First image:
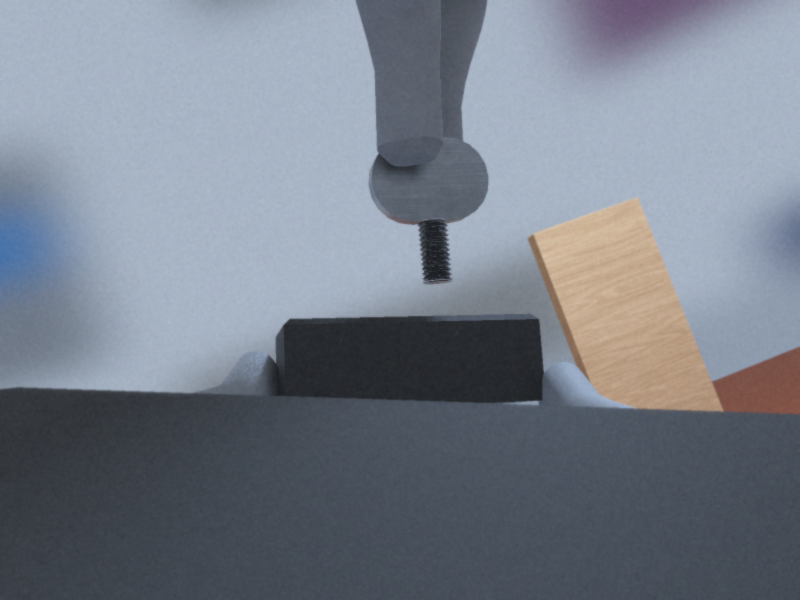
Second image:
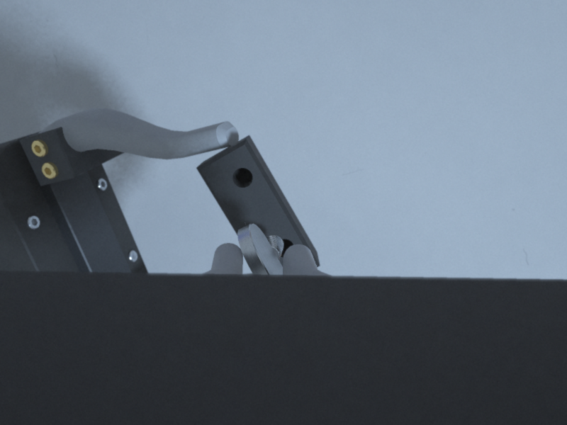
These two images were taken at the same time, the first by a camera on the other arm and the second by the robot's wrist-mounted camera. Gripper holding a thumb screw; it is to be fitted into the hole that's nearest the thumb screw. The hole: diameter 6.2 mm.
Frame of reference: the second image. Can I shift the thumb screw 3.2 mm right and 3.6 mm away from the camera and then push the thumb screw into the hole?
No. Tilt the thumb screw's rear end 5 deg right, pivoting on its tip. Then make that move, and slide it straight in.
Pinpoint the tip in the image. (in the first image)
[437, 282]
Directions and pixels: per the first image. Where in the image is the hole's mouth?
[462, 322]
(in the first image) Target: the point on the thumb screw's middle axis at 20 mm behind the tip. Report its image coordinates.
[428, 181]
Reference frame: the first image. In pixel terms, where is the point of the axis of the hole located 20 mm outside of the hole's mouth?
[455, 222]
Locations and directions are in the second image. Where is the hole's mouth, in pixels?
[284, 248]
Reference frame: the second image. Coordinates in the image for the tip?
[274, 244]
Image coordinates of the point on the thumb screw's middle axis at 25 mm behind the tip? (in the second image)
[263, 271]
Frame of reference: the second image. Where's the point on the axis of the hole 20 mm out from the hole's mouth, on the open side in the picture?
[284, 269]
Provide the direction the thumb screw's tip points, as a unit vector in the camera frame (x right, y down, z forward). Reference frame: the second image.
[0.09, -0.22, 0.97]
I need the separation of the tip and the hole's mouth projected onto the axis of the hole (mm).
7.8 mm
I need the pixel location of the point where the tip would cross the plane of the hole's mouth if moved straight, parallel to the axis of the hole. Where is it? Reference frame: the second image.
[274, 237]
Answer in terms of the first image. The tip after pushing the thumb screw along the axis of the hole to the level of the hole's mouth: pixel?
[440, 322]
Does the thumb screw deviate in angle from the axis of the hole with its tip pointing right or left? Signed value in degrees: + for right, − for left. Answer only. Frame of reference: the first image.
1
